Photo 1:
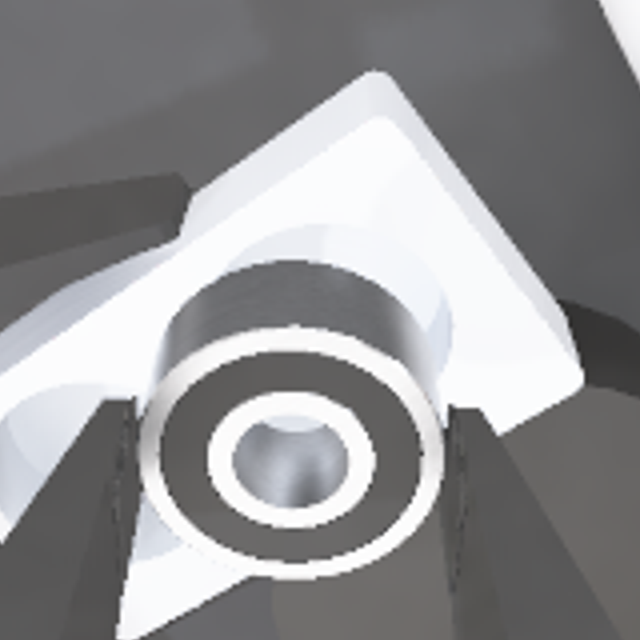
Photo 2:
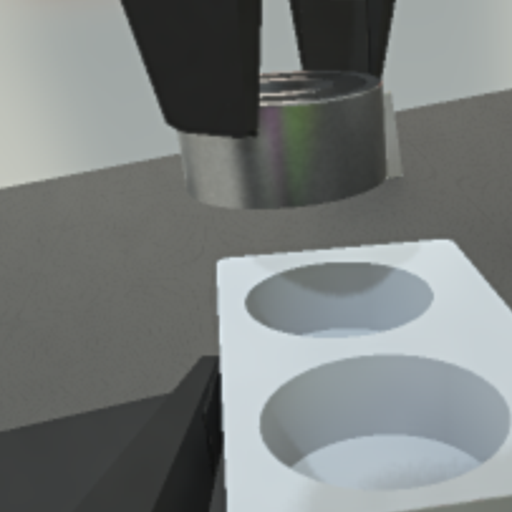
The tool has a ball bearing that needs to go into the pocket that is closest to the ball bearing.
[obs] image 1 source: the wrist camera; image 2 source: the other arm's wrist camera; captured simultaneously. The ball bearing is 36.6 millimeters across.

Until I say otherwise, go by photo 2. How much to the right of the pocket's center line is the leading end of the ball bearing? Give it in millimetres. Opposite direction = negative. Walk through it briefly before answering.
Leading end at (288, 178), pocket at (339, 295)
Gap along the axis ≈ 24.0 mm
Pushed straight in, it lands at (297, 298)
Its miss has a component of 42.6 px to the left
Scale that way ≈ 5.05 px/mm
Offset = 42.6 / 5.05 = 8.4 mm
Final answer: -8.4

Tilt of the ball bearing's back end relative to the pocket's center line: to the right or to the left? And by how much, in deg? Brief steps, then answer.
Leading end at (288, 178)
10 mm back along its center line: (282, 123)
If it were straight, that would be at (283, 123)
The difference has a component of 1.8 px to the left
At about 5.64 px/mm, that's 1.8 / 5.64 = 0.3 mm
Its back end leans asin(0.3 / 10) = 2° that way, so its leading end points to the right
Final answer: 2° left
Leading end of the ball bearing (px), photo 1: (294, 387)
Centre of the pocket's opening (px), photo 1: (326, 336)
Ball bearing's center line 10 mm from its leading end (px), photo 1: (292, 431)
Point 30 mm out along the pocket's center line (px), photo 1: (327, 461)
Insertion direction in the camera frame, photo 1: [0.00, -0.57, 0.82]
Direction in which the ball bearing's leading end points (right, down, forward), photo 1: [0.01, -0.55, 0.84]
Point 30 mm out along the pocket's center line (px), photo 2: (332, 144)
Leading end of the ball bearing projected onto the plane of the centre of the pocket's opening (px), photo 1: (297, 293)

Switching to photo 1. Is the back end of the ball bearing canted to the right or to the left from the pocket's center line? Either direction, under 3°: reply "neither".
neither
